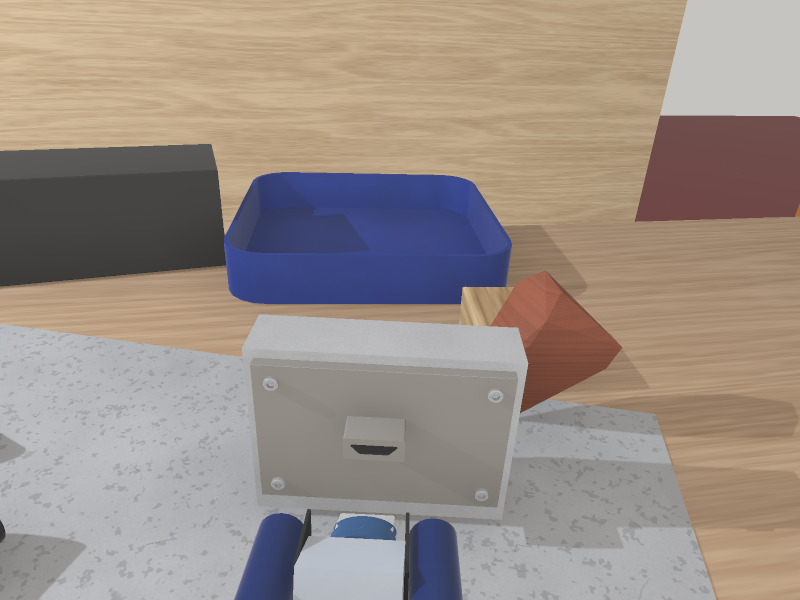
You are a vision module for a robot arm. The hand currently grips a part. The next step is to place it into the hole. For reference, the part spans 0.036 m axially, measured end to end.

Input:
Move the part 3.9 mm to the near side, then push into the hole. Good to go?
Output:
No. That move goes the wrong way. Tilt the part's back end 3 deg right and 27 deg to the far side, pivoting on its leading end. Shift the part 3.9 mm to the far side. Then push it straight in.
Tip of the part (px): [367, 520]
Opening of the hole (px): [373, 450]
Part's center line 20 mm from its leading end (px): [357, 559]
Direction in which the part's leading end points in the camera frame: [0.04, -0.01, 1.00]
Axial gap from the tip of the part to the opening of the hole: 27.4 mm
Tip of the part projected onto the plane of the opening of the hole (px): [376, 439]
